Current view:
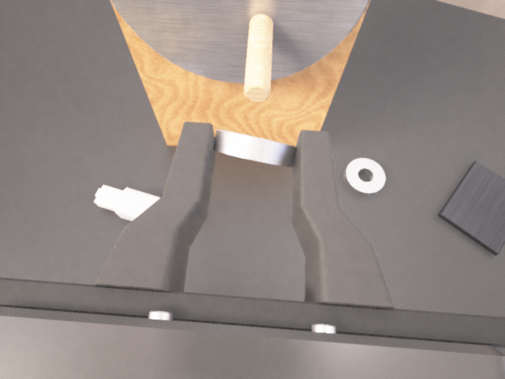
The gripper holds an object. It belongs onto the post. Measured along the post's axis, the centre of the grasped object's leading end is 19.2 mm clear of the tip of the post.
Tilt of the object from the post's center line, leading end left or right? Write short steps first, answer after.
Leading end at (257, 138)
10 mm back along its center line: (250, 170)
If it were straight, that would be at (255, 167)
The difference has a component of 5.3 px left
At about 3.36 px/mm, that's 5.3 / 3.36 = 1.6 mm
Its tail end leans asin(1.6 / 10) = 9° that way, so its leading end points right
Final answer: right
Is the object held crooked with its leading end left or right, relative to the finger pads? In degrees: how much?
right, 8°
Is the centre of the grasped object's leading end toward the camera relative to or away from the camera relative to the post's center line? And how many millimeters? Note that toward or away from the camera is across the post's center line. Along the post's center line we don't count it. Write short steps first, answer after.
Leading end at (257, 138), post at (256, 94)
Gap along the axis ≈ 19.2 mm
Pushed straight on, it lands at (259, 88)
Its miss has a component of 6.3 px toward the camera
Scale that way ≈ 2.12 px/mm
Offset = 6.3 / 2.12 = 3.0 mm
Final answer: toward, 3.0 mm
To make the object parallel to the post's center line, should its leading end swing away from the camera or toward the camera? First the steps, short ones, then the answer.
If it were straight, the object would be seen about 56° from end-on
It's seen about 89° from end-on
Its tail end leans 89 - 56 = 33° away from the camera, so its leading end points toward the camera
Final answer: away
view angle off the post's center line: 49°
